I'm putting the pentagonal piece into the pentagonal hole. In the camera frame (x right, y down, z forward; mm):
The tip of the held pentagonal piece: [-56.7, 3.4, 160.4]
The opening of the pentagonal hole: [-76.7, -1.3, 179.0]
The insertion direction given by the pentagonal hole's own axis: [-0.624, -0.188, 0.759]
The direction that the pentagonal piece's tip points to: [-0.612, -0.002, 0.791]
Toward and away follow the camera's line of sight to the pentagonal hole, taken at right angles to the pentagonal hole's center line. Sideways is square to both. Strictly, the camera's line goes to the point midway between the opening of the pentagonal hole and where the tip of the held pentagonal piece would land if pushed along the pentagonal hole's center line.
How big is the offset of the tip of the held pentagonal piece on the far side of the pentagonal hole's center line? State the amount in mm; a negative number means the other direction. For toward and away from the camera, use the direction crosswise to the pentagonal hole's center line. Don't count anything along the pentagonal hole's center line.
+3

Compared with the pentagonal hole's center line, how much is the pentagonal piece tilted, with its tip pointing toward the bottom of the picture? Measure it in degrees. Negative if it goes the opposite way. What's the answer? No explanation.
+8.3

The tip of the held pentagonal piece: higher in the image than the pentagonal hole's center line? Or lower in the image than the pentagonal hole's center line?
higher

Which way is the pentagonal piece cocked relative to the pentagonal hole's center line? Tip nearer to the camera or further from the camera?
further
